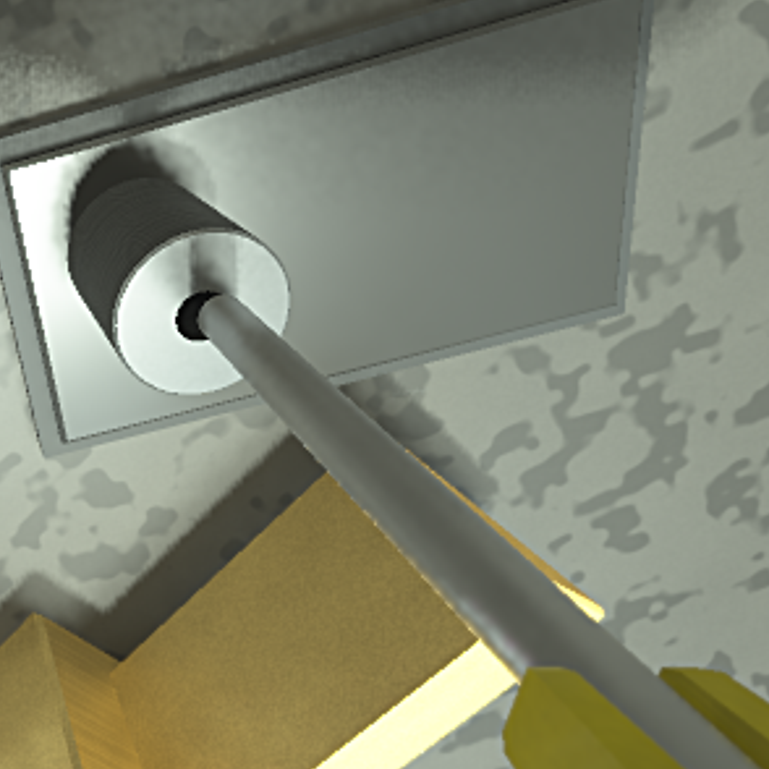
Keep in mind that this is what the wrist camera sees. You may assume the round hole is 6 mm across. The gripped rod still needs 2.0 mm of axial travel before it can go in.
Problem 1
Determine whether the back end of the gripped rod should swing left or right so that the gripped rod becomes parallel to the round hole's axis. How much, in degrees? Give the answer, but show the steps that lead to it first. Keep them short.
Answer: Leading end at (221, 316)
50 mm back along its center line: (496, 592)
If it were straight, that would be at (513, 604)
The difference has a component of 21.0 px left
At about 16.84 px/mm, that's 21.0 / 16.84 = 1.2 mm
Its back end leans asin(1.2 / 50) = 1° that way, so its leading end points right
Answer: Right, 1 degree
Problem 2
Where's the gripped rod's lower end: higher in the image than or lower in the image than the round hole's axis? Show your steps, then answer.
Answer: Leading end at (221, 316), round hole at (202, 316)
Gap along the axis ≈ 2.0 mm
Pushed straight in, it lands at (215, 310)
Its miss has a component of 5.9 px up in the image
Scale that way ≈ 8.7 px/mm
Offset = 5.9 / 8.7 = 0.7 mm
Answer: Higher
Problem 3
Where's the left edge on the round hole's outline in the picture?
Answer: (175, 316)
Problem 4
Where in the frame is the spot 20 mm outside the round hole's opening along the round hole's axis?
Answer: (274, 391)
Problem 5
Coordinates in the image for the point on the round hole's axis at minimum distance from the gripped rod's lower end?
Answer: (208, 322)
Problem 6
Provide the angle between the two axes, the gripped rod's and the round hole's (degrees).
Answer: 2 degrees
